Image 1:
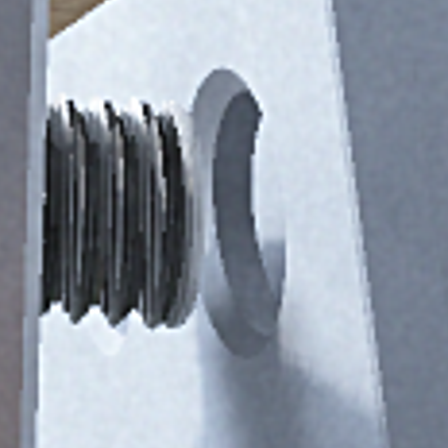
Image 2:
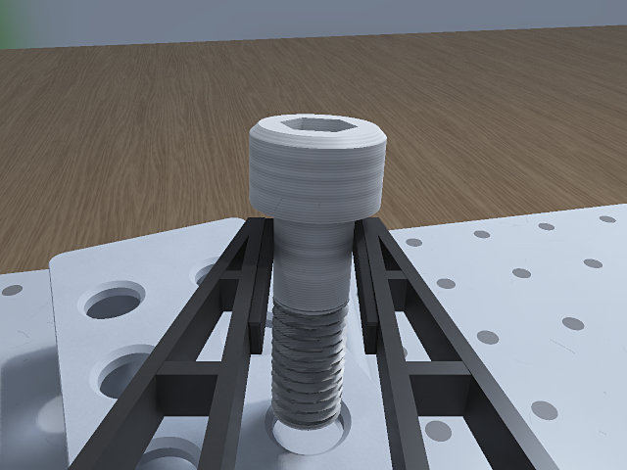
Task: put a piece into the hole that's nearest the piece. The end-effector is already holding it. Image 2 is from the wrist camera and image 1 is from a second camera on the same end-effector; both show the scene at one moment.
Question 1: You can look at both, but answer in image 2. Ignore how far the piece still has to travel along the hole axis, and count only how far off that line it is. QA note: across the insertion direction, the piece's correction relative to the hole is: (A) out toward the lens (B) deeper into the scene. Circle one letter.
A
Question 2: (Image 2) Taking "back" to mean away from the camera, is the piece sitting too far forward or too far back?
too far back
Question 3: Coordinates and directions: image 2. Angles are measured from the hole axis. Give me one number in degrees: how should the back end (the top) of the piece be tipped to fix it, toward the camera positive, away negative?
+7°
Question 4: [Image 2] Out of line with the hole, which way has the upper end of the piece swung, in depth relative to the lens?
Away from the lens
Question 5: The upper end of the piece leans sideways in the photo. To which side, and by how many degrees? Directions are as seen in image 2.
Right, 2°
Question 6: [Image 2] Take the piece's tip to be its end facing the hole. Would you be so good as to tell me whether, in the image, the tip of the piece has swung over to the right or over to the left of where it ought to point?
It has swung 2° over to the left.
